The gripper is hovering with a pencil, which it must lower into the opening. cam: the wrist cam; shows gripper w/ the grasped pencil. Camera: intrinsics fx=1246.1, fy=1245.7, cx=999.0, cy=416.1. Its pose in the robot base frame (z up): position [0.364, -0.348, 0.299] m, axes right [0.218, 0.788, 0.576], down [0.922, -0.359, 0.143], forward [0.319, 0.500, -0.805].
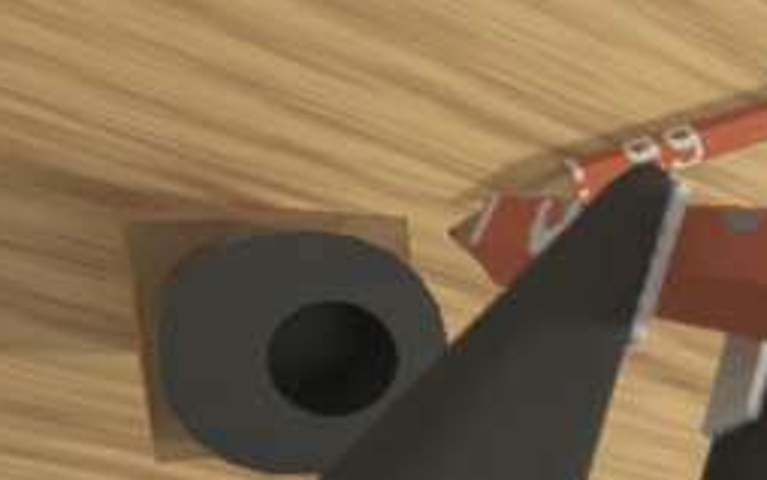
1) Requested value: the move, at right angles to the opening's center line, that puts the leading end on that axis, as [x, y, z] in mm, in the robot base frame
[10.3, -14.3, 0.0]
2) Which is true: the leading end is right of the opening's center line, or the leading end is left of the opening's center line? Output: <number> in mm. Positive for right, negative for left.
11.0
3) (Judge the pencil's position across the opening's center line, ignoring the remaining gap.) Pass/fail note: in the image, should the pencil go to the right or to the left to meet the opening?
To the left
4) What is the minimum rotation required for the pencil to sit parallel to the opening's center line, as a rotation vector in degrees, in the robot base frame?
[5, -2, 0]
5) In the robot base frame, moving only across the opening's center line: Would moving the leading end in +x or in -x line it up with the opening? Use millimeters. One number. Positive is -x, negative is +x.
-10.3
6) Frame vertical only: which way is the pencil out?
Toward the top
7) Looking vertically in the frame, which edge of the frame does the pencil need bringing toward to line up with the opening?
The bottom edge
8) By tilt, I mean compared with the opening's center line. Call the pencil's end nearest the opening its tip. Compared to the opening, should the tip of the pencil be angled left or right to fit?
Right.
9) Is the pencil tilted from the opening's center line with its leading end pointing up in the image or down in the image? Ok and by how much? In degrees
Up, 1.0°
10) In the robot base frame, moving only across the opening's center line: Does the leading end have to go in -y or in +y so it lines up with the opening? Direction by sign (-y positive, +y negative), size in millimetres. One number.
14.3
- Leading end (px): (453, 232)
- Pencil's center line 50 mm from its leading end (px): (665, 259)
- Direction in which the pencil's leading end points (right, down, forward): [-0.65, -0.15, 0.75]
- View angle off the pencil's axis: 17.2°
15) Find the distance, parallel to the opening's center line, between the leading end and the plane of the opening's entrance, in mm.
Hard to tell from nearly end-on: roughly 0 to 12 mm. A look from the side would help.
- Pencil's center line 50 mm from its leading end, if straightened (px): (605, 248)
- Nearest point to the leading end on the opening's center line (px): (348, 369)
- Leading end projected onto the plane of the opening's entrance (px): (432, 230)
